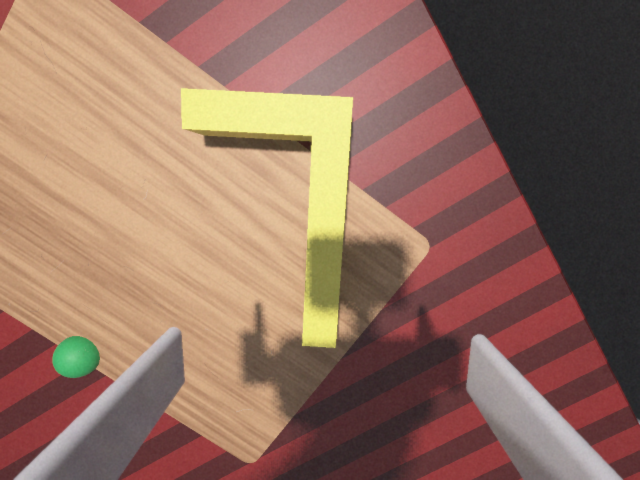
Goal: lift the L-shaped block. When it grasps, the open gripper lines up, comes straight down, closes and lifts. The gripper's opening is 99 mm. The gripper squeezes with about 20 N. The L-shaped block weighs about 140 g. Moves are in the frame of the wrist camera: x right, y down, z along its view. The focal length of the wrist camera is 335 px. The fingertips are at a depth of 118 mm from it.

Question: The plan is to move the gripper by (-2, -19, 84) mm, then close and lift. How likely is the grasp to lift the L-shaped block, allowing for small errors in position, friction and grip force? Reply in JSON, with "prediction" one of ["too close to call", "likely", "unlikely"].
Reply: {"prediction": "too close to call"}

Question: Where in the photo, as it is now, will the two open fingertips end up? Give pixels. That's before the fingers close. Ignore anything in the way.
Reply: (236, 275) and (401, 279)

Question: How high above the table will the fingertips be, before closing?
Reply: 33 mm

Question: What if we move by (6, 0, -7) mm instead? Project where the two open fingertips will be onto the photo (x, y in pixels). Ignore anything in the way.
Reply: (194, 361) and (493, 369)

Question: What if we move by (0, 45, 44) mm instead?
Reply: (221, 416) and (427, 423)

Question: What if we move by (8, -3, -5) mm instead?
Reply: (203, 351) and (499, 358)

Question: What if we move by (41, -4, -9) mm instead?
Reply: (300, 350) and (606, 358)

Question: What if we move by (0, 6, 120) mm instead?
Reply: (252, 306) and (392, 309)

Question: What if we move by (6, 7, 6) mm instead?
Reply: (206, 368) and (476, 375)

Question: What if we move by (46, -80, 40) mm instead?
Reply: (315, 158) and (526, 161)
